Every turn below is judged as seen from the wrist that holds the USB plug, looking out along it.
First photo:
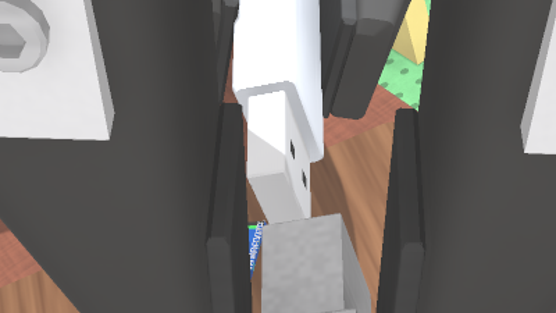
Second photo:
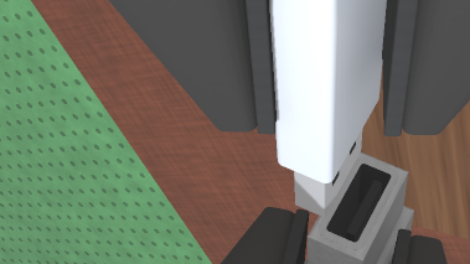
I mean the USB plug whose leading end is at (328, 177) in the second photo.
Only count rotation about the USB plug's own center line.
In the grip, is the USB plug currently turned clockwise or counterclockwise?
clockwise
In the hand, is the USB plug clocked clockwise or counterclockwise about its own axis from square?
clockwise
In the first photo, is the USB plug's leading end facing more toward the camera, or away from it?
toward
